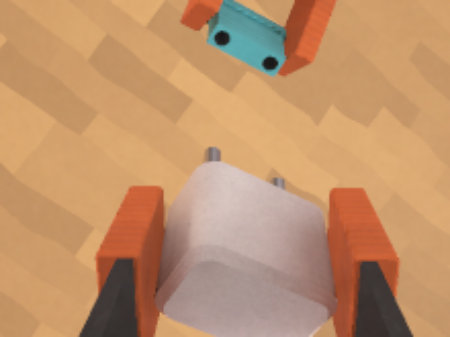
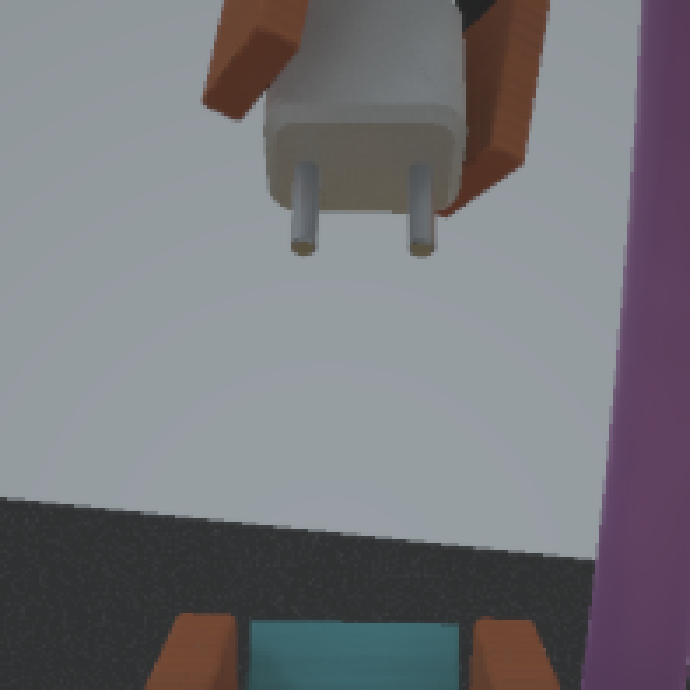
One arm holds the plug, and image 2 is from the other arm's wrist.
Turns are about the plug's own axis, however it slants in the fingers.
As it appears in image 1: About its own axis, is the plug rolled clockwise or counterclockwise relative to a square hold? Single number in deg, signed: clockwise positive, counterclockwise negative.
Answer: 30
